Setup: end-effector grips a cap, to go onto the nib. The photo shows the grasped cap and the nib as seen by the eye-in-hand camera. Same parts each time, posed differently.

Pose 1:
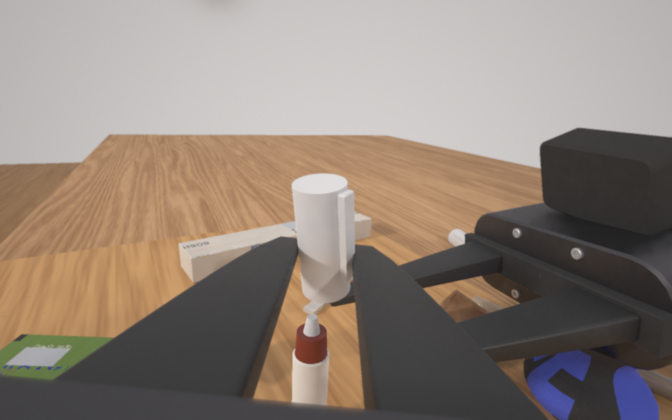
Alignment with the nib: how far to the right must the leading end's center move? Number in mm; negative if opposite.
-4.6

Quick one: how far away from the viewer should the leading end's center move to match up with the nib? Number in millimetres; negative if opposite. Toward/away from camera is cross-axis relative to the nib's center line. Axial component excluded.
-0.3

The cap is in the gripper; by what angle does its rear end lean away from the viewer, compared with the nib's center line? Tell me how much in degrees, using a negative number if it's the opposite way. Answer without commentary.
-8

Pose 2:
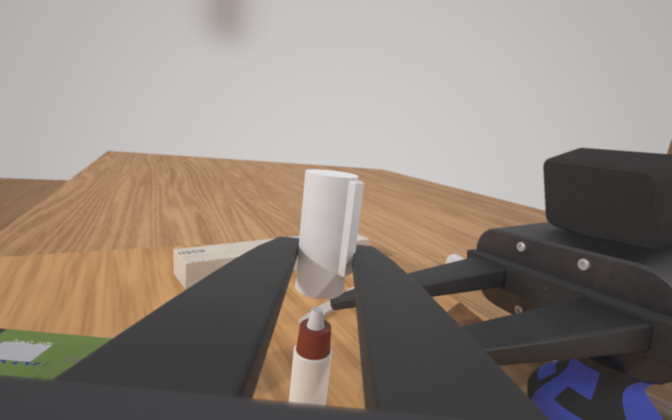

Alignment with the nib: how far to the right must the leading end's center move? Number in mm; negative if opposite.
0.0

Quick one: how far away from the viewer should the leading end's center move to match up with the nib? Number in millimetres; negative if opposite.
0.0

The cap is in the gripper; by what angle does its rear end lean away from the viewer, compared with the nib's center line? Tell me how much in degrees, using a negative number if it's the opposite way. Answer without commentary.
0

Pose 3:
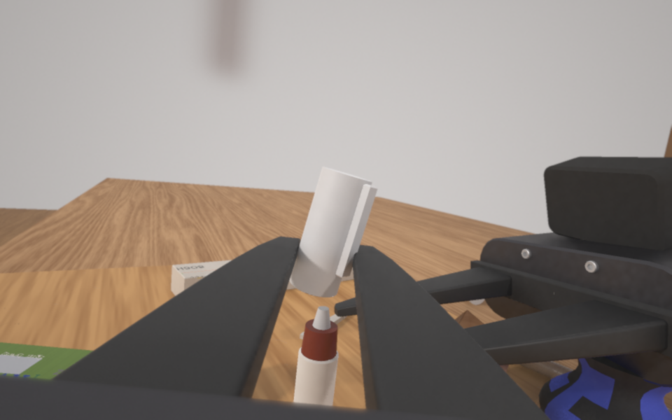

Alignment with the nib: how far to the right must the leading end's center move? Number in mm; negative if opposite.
4.2

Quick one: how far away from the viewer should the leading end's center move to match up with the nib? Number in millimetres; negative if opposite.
-1.6

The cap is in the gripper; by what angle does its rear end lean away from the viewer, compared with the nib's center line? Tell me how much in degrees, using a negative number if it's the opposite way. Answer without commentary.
-1

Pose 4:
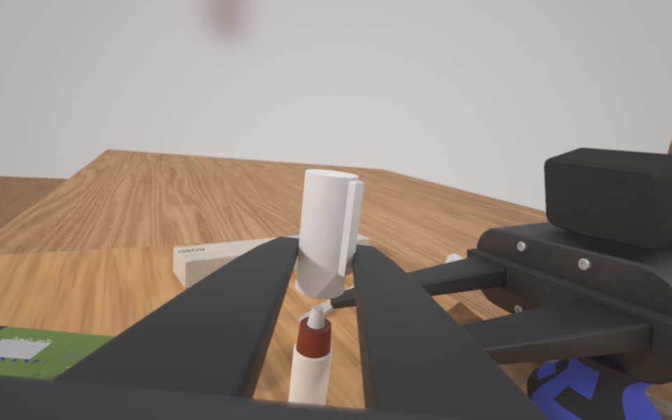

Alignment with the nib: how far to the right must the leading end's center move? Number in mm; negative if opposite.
0.1

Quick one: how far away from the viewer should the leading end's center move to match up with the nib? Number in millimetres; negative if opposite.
0.0

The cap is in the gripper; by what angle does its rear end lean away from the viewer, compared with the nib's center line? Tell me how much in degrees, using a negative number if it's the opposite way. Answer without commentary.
0

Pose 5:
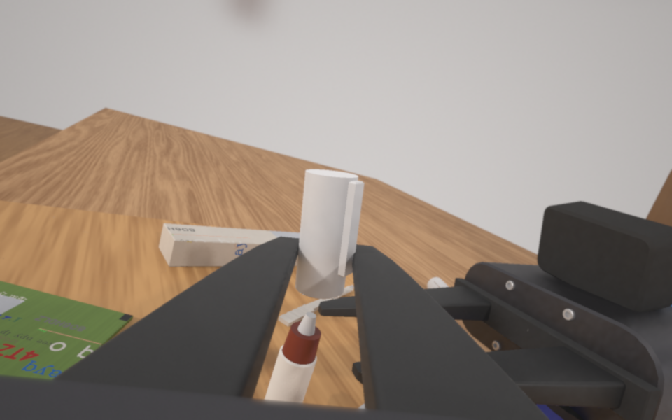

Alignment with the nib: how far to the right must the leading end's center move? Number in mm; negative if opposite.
0.0

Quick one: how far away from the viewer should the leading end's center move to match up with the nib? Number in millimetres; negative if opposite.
-0.2

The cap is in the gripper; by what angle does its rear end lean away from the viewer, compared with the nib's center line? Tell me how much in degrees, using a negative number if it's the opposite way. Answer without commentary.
-1

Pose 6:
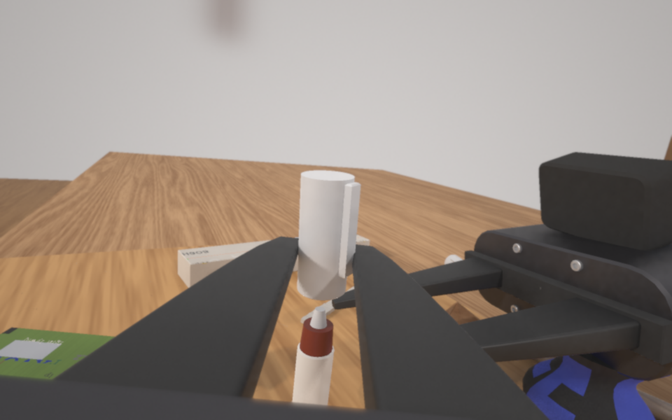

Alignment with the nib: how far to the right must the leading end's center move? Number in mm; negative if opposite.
0.3

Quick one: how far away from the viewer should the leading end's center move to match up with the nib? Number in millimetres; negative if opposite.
4.4

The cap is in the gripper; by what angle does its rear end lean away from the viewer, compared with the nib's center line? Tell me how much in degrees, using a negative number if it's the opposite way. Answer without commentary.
-4
